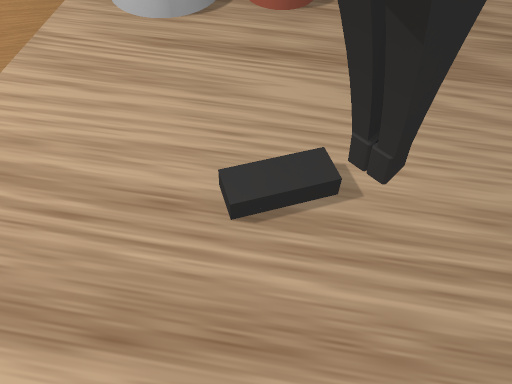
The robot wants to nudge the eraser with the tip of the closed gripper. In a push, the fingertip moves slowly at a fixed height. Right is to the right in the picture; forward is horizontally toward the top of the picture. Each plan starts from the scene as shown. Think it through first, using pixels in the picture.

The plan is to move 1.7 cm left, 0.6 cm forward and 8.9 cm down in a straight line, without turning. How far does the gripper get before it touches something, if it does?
Path of the gripper's tip: (375, 162) to (298, 276)
Height above the table: 7.3 cm to -1.6 cm
After 7.4 cm, a finger hits the table at (290, 260).
Answer: About 7.4 cm

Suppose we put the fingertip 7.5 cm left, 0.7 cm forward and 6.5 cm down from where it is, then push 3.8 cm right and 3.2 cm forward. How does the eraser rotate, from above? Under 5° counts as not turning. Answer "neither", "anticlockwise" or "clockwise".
Center of mass: (279, 182)
Path: (173, 248) to (257, 193)
The line of the push goes through the center of mass.
That leaves almost no lever to turn it.
Answer: neither

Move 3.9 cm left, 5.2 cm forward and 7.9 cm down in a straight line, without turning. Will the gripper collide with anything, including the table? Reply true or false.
Path of the gripper's tip: (375, 162) to (253, 189)
Height above the table: 7.3 cm to -0.6 cm
After 7.9 cm, a finger hits the eraser at (255, 184).
Answer: true

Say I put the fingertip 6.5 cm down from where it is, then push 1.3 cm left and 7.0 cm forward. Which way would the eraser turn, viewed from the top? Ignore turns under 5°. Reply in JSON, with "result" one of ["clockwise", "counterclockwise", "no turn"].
Center of mass: (279, 182)
Path: (342, 262) to (302, 149)
Looking along the push, its line passes 1.7 cm right of the center of mass.
Pushing on the right turns it counterclockwise.
Answer: {"result": "counterclockwise"}

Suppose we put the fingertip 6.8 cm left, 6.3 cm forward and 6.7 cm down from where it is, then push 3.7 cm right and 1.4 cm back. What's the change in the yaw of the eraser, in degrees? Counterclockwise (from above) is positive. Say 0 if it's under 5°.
Center of mass: (279, 182)
Path: (199, 159) to (269, 180)
The line of the push goes through the center of mass.
The fingertip meets that side 53° from head-on, so it slides along it, and the force ends up right of the center of mass.
That turns it counterclockwise.
Answer: 27

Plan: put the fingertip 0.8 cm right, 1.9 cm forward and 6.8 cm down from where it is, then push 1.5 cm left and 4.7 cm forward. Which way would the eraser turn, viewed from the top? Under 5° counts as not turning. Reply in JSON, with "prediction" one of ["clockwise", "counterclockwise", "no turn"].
Center of mass: (279, 182)
Path: (352, 230) to (313, 157)
Looking along the push, its line passes 2.4 cm right of the center of mass.
Pushing on the right turns it counterclockwise.
Answer: {"prediction": "counterclockwise"}

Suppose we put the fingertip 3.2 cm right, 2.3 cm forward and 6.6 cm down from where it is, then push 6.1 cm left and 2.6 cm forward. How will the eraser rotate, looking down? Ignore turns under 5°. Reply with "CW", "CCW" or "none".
Center of mass: (279, 182)
Path: (403, 221) to (274, 179)
The line of the push goes through the center of mass.
The fingertip meets that side 50° from head-on, so it slides along it, and the force ends up right of the center of mass.
That turns it counterclockwise.
Answer: CCW
